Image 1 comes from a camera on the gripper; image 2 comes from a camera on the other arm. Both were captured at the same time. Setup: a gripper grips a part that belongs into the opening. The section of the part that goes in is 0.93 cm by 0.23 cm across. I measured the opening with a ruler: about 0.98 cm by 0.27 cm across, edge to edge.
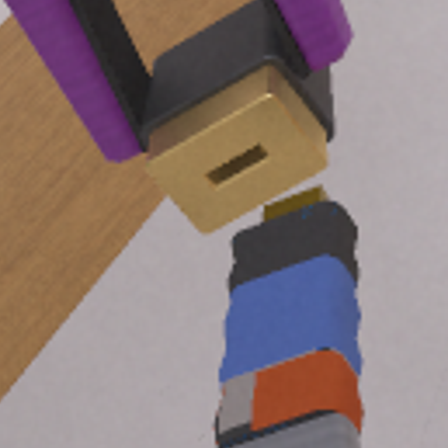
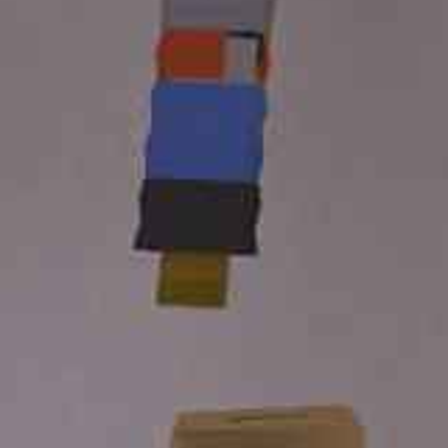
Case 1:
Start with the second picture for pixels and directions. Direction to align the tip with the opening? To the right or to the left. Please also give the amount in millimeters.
right, 10.1 mm

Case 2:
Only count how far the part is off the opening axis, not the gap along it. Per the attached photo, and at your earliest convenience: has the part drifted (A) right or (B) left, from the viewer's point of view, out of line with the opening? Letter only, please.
B

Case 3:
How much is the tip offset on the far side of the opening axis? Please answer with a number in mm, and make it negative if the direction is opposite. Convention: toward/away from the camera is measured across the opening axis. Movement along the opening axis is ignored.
0.9

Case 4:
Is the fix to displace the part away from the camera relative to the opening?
No

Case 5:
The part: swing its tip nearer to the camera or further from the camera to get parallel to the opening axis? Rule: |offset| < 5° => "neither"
neither

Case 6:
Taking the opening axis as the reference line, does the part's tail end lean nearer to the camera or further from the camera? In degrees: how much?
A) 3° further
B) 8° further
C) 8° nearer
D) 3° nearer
A

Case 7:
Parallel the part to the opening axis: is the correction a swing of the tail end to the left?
yes

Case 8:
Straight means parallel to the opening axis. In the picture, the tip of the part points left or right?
left

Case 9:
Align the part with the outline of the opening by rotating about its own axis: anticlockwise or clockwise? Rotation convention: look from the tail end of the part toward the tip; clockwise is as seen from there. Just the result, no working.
anticlockwise
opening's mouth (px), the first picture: (237, 167)
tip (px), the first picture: (296, 199)
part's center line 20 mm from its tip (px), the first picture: (292, 316)
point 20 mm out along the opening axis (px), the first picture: (232, 261)
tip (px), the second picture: (191, 307)
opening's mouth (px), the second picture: (266, 417)
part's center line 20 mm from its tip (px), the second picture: (204, 156)
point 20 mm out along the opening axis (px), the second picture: (264, 253)
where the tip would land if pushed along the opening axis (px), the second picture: (189, 419)
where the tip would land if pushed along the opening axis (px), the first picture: (294, 140)

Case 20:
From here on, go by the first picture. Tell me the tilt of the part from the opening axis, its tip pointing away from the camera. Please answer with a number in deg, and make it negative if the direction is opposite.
-5

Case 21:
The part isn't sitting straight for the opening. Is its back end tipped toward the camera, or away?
Away
